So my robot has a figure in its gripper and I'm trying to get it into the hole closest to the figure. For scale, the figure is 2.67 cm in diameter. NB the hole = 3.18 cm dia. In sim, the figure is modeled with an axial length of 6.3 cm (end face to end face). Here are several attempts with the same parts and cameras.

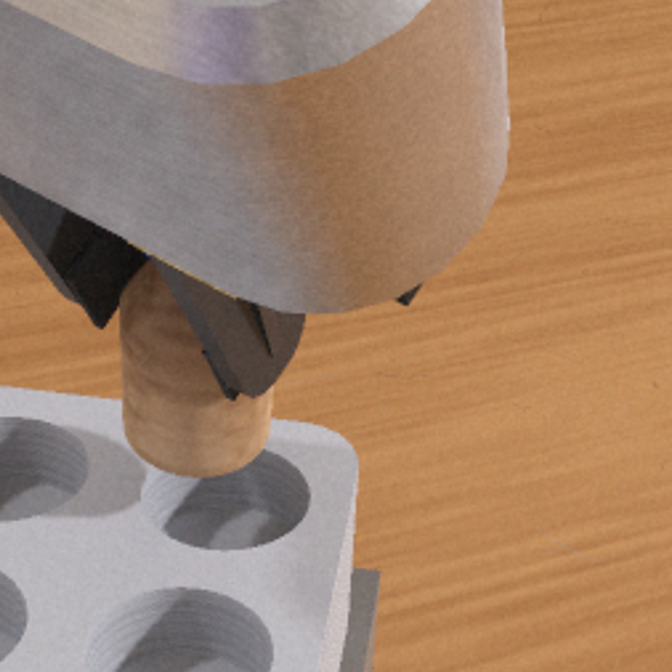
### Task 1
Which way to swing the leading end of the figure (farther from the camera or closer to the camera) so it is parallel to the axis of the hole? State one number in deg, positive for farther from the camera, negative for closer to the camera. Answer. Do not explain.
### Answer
-10
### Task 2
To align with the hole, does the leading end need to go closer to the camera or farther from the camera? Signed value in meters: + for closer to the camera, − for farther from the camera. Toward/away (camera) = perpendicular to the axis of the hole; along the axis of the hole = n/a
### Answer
0.0037
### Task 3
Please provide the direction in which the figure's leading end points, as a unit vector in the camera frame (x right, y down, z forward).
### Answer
[-0.11, 0.59, 0.80]
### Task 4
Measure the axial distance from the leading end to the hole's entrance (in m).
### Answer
0.0137 m

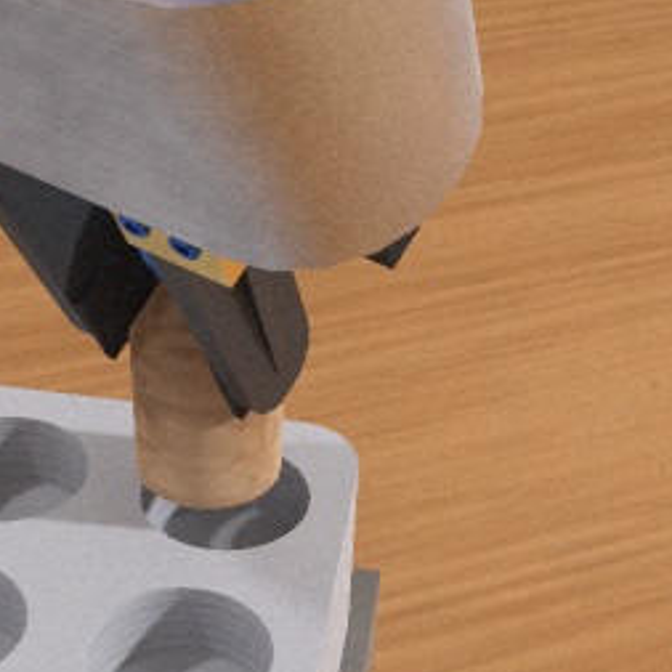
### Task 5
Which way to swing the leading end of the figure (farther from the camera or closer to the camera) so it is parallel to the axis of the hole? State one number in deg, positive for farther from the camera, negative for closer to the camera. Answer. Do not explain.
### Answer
0
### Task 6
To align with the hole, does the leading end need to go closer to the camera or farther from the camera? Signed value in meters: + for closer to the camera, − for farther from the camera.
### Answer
0.0019
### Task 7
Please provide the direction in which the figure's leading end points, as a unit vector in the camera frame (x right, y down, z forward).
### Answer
[-0.06, 0.73, 0.68]
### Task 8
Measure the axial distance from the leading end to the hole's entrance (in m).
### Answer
0.0057 m

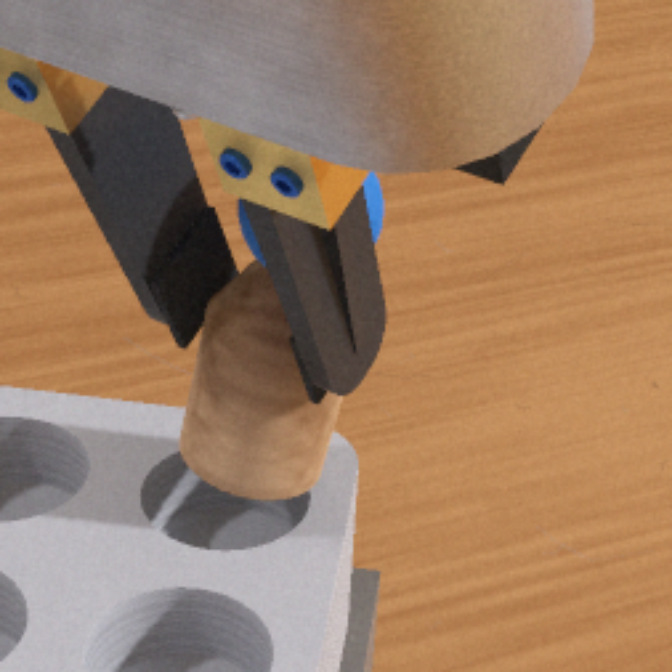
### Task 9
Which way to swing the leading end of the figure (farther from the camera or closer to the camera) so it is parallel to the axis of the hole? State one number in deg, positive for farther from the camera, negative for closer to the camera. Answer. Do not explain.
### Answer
2
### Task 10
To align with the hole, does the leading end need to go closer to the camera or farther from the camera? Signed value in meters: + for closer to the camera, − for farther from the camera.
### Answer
0.0011
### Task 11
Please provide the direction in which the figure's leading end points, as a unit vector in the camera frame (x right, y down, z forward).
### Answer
[-0.25, 0.73, 0.63]
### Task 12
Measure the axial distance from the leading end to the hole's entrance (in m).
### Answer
0.0083 m

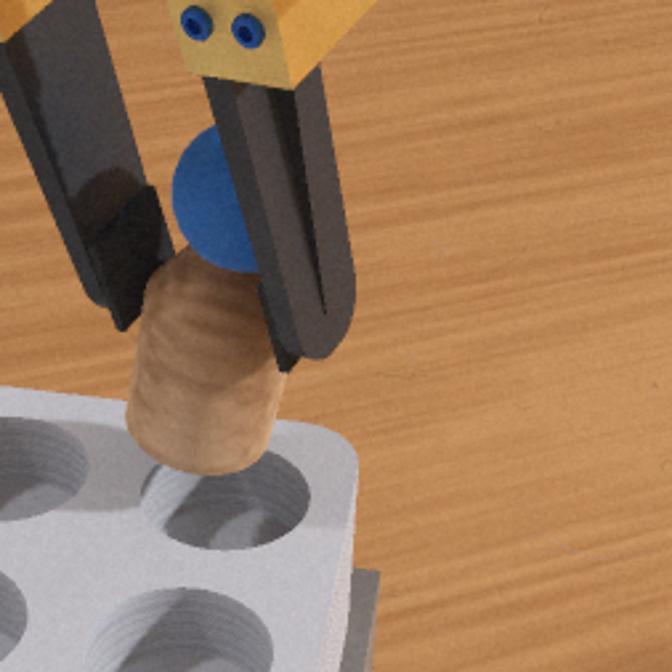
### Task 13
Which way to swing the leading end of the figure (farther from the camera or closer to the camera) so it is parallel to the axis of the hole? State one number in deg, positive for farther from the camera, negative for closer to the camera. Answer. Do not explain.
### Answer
-7
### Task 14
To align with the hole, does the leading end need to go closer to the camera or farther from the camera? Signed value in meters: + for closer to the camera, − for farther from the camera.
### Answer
0.0053
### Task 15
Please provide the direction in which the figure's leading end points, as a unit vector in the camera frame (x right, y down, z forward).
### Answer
[-0.24, 0.64, 0.73]
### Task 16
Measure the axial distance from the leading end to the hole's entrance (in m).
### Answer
0.0122 m

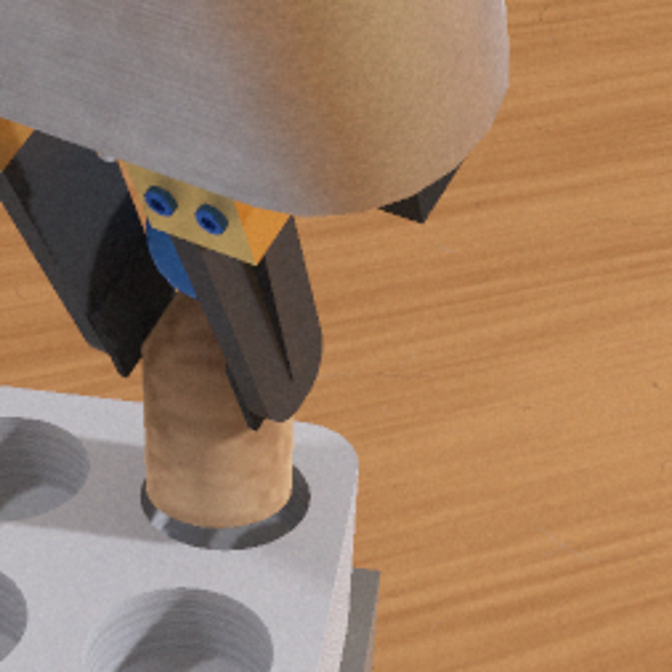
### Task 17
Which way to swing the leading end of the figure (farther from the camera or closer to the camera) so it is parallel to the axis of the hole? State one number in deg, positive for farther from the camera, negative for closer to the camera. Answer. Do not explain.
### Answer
6
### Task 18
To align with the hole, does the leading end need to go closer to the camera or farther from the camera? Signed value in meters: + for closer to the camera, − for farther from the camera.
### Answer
-0.0020
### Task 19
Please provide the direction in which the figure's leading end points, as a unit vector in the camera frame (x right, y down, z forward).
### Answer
[-0.06, 0.80, 0.60]
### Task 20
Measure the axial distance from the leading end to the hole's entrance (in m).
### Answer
0.0030 m

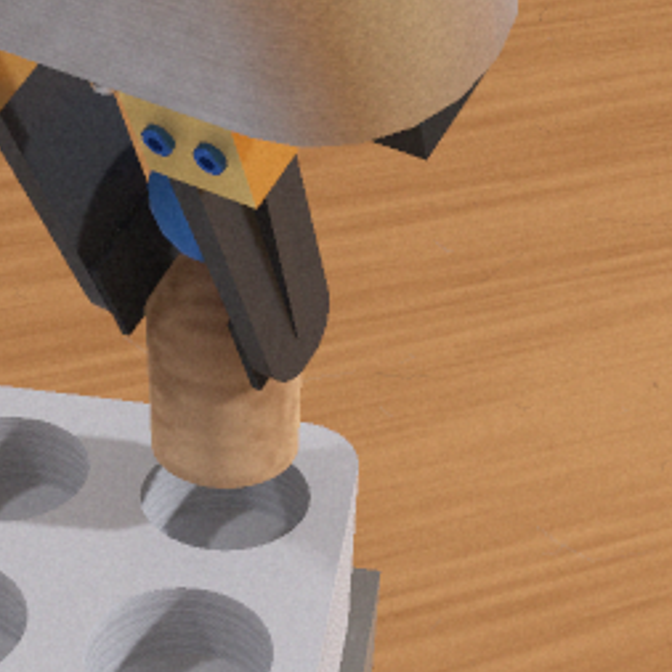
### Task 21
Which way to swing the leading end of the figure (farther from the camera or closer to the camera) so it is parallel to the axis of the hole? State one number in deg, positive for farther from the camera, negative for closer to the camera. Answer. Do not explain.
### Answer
0
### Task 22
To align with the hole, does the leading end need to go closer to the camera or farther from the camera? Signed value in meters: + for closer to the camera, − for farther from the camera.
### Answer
0.0000
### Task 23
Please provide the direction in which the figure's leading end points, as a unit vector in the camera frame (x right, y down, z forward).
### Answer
[-0.06, 0.73, 0.68]
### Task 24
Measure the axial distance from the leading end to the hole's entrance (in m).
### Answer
0.0119 m

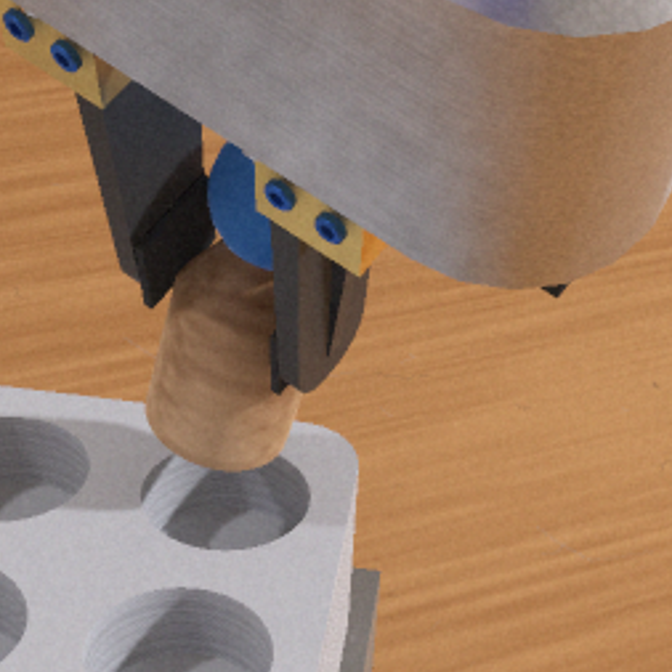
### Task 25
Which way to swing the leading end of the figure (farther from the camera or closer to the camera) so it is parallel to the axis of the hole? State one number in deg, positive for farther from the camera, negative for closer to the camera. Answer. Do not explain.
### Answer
-8
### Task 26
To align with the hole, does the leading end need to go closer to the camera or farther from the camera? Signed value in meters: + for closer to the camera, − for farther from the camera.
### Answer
0.0055
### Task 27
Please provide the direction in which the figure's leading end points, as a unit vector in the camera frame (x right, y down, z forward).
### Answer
[-0.29, 0.62, 0.73]
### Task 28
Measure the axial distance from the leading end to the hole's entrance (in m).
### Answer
0.0133 m

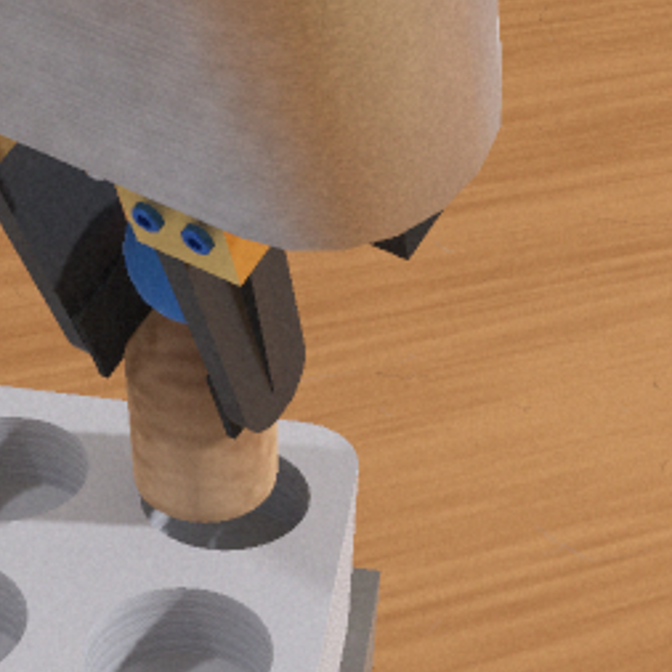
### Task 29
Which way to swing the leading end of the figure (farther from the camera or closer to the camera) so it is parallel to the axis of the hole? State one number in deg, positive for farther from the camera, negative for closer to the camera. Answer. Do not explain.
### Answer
-7
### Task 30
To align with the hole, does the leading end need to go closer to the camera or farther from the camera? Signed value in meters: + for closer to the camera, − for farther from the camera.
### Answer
0.0032
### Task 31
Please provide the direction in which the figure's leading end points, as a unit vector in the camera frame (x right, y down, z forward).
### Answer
[-0.07, 0.64, 0.76]
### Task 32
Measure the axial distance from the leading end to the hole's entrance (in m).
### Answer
0.0028 m
